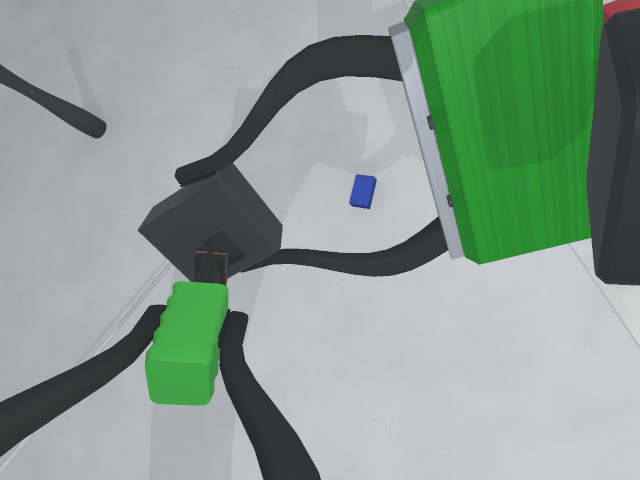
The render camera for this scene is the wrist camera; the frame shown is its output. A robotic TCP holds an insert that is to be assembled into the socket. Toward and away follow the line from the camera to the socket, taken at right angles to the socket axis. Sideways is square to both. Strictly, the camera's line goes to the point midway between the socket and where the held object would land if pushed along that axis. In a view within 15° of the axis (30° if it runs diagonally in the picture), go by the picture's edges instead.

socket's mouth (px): (224, 250)
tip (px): (213, 262)
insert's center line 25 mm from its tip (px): (201, 304)
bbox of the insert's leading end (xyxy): [200, 245, 227, 277]
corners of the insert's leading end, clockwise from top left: (200, 245), (227, 248), (227, 277), (201, 275)
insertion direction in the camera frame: [-0.03, -0.55, 0.84]
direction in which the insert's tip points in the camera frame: [-0.04, -0.55, 0.83]
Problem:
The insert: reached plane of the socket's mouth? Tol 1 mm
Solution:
no
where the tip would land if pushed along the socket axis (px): (219, 244)
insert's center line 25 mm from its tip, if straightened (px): (200, 303)
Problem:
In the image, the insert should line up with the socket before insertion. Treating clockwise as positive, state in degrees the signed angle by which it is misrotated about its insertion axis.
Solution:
+39°
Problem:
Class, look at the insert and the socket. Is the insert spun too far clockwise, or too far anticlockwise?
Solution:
clockwise
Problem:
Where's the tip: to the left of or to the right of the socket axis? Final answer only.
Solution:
left
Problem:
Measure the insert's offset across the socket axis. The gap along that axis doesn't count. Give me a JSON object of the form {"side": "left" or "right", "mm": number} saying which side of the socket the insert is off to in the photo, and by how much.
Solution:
{"side": "left", "mm": 2.5}
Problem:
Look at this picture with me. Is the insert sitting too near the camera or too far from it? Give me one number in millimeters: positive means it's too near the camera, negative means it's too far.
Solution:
+2.2 mm
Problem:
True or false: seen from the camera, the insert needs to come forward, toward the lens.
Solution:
False
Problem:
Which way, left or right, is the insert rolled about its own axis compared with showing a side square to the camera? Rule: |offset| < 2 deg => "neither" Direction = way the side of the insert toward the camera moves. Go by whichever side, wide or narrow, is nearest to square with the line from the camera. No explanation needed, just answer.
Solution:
left
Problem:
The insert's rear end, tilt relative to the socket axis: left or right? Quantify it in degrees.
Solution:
1 deg right
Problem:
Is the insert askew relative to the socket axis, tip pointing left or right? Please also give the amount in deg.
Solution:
1 deg left
